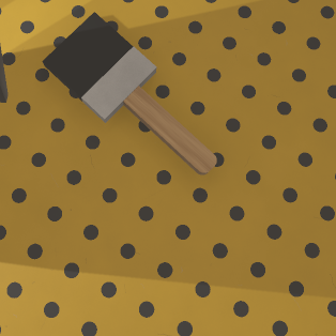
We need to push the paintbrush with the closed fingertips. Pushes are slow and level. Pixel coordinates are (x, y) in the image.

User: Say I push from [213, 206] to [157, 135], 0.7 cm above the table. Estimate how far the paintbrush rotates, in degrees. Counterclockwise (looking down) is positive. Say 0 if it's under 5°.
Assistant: 0
